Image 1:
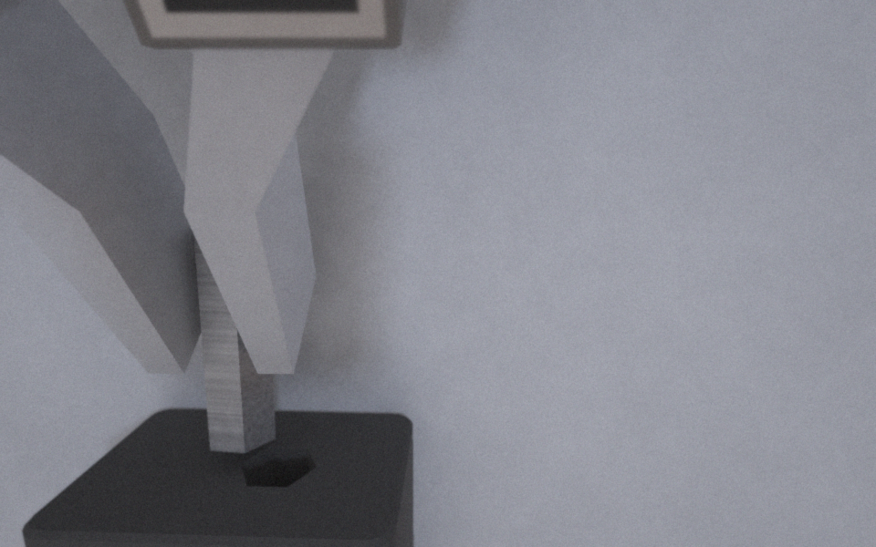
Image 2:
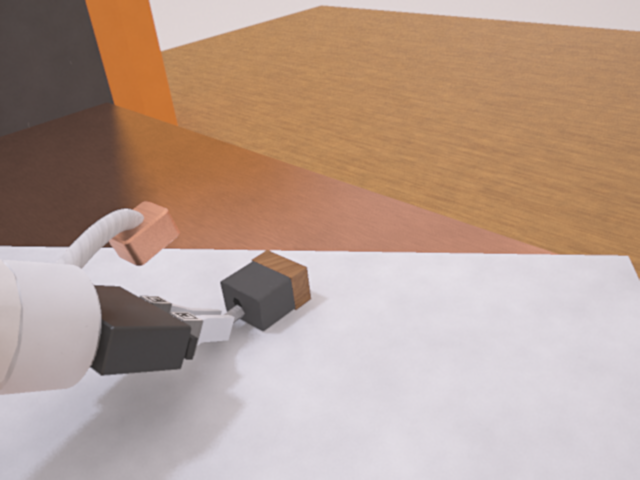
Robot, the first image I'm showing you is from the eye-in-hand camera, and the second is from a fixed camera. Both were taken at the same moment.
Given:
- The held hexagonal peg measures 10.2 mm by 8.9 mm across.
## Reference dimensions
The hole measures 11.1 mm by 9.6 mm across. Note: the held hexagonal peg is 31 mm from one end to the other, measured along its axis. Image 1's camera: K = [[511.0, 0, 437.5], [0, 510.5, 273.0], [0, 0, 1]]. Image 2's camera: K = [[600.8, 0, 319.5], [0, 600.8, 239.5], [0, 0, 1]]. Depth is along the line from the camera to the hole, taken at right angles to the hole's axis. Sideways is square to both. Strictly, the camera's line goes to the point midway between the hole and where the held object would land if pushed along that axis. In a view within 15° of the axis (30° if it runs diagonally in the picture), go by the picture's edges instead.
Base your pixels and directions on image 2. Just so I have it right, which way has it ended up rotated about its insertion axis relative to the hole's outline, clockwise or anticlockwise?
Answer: Clockwise
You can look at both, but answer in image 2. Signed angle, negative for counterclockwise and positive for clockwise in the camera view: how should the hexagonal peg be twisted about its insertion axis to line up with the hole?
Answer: -5°
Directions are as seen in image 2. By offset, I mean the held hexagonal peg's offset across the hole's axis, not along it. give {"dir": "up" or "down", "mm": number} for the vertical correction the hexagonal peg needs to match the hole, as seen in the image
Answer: {"dir": "up", "mm": 5.9}
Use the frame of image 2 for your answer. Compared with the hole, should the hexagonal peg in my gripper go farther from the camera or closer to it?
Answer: It should go farther from the camera.
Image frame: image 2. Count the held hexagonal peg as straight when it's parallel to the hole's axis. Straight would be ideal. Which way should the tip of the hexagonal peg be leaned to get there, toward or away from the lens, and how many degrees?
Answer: Away from the lens, 2°
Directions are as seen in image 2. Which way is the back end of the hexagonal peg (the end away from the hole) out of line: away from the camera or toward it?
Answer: Away from the camera
